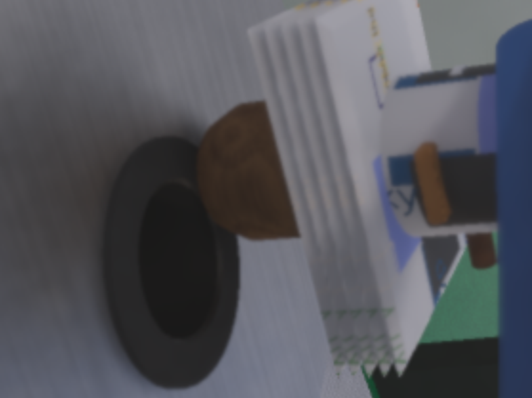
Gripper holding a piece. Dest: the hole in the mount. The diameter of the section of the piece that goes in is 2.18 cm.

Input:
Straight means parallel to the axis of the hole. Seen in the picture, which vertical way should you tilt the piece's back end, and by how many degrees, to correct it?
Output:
Up, 2°
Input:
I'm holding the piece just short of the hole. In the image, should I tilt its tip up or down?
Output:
Down
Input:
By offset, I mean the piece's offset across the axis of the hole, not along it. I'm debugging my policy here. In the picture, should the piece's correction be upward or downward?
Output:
Downward
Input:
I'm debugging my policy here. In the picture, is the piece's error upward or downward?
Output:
Upward
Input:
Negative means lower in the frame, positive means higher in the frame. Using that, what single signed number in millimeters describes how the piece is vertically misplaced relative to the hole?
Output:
+12 mm
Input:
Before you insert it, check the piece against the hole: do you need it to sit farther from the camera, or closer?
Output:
Closer
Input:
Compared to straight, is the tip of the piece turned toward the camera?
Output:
No
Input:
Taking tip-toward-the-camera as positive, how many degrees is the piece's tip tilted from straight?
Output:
-6 degrees
